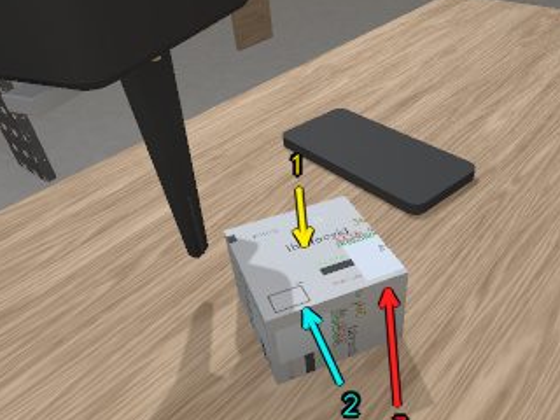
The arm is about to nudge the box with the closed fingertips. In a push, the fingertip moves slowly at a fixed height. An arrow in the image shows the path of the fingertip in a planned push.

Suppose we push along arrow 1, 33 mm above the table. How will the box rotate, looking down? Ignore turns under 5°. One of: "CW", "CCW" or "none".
none
